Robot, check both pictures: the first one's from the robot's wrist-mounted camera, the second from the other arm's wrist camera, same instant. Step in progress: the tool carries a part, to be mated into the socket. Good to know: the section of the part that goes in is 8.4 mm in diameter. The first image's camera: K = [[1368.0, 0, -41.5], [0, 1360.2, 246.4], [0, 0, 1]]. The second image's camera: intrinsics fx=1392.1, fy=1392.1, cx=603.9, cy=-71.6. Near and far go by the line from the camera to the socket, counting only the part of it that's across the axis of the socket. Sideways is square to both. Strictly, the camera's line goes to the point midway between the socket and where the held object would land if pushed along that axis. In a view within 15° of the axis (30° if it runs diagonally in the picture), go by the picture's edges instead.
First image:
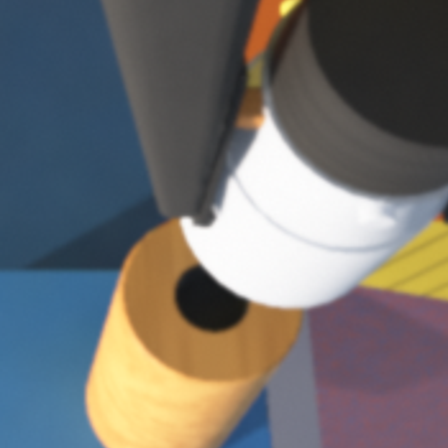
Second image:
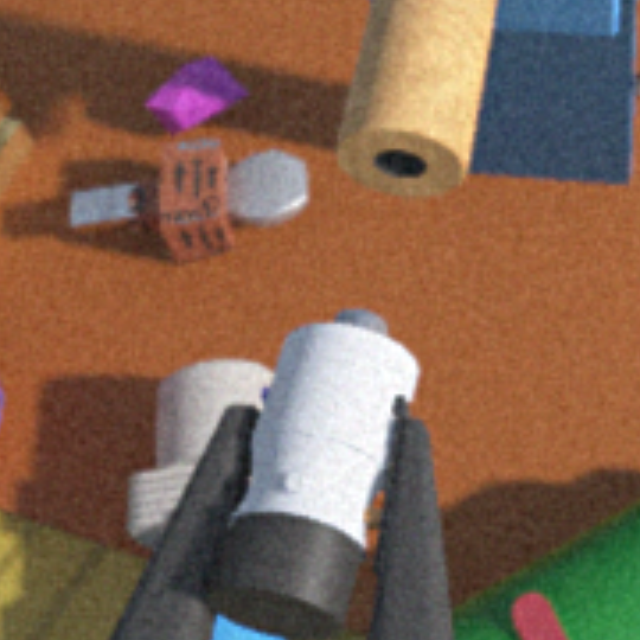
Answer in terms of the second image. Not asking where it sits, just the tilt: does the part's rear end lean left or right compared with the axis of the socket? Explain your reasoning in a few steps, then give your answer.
Leading end at (361, 322)
30 mm back along its center line: (303, 518)
If it were straight, that would be at (318, 525)
The difference has a component of 16.2 px left
At about 7.32 px/mm, that's 16.2 / 7.32 = 2.2 mm
Its rear end leans asin(2.2 / 30) = 4° that way, so its leading end points right
Answer: left

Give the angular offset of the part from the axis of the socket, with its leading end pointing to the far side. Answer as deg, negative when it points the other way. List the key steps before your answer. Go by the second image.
If it were straight, the part would be seen about 66° from end-on
It's seen about 63° from end-on
Its rear end leans 66 - 63 = 3° to the near side, so its leading end points to the far side
Answer: 3

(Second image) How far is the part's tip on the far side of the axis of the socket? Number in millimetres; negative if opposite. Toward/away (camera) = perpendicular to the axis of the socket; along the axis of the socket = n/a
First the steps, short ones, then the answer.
The second image: leading end at (361, 322), socket at (400, 164)
The first image: leading end at (266, 225), socket at (212, 297)
Let g be the gap along the axis, d the offset away from the second image's camera, and s the offset to the right in the second image
s ≈ -0.8 mm
In the second image it looks 24.4 mm out along the axis: 0.86 g + 0.5 d = 24.4
In the first image it looks 8.8 mm out along the axis: 0.38 g + 0.89 d - 0.25 s = 8.8
Solving: g = 30.3 mm, d = -3.3 mm
Answer: -3.3

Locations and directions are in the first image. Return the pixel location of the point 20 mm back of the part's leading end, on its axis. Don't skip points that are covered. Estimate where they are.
(330, 150)

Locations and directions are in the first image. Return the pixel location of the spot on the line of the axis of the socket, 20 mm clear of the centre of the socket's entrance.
(243, 233)

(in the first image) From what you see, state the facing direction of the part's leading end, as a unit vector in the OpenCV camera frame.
[-0.06, 0.31, 0.95]

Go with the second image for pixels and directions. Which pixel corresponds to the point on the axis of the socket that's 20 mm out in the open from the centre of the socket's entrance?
(377, 272)

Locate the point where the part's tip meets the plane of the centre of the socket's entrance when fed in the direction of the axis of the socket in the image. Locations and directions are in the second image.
(397, 153)

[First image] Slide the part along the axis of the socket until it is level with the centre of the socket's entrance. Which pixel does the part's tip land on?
(214, 324)

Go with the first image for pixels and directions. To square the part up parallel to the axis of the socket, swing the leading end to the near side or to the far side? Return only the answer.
near side

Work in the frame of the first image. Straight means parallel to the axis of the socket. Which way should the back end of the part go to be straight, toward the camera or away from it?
Away from the camera, by 2°.
